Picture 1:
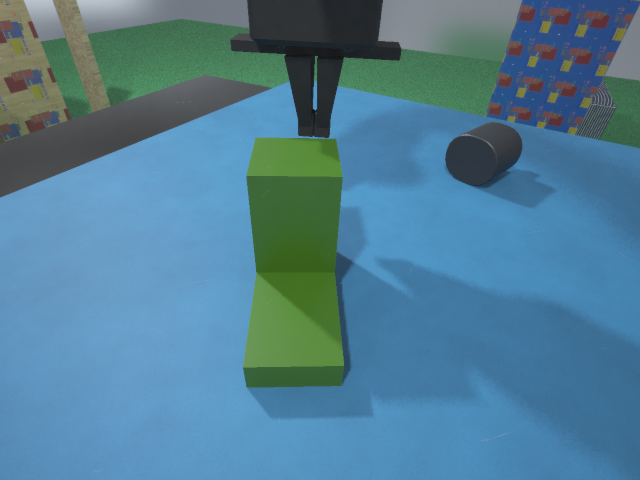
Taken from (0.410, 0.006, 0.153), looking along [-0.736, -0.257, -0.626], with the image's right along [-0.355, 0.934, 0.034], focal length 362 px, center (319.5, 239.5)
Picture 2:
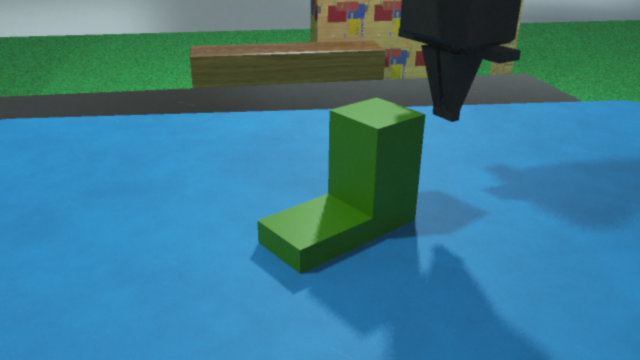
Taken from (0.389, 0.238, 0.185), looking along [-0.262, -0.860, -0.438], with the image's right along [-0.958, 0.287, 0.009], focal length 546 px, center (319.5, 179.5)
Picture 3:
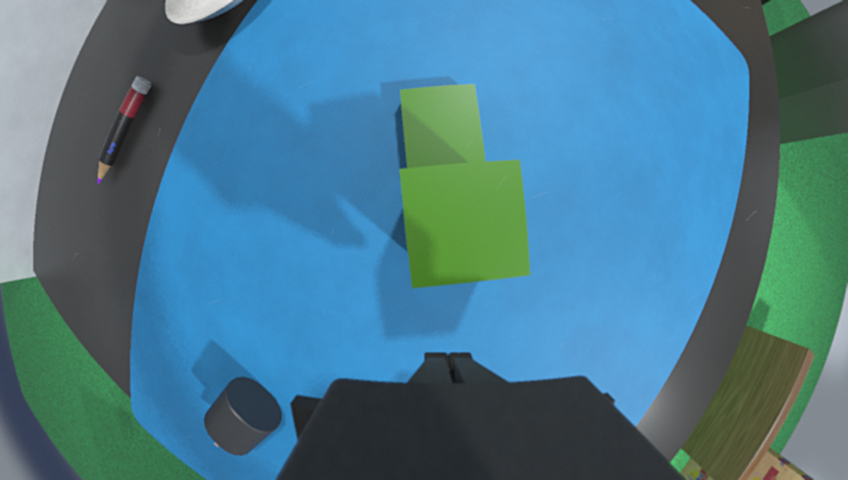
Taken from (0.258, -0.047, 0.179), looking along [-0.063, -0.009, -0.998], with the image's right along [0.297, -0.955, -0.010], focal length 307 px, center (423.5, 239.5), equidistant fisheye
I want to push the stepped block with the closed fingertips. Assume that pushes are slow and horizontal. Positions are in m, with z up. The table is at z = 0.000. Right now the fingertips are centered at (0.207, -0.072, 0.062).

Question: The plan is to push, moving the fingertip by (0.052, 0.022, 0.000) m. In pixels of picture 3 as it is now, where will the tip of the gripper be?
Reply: (434, 222)

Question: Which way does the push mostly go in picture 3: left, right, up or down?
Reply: up

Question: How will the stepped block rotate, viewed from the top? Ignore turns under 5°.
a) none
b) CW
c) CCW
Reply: b

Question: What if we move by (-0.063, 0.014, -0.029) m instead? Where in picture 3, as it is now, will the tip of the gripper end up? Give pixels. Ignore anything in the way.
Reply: (385, 421)
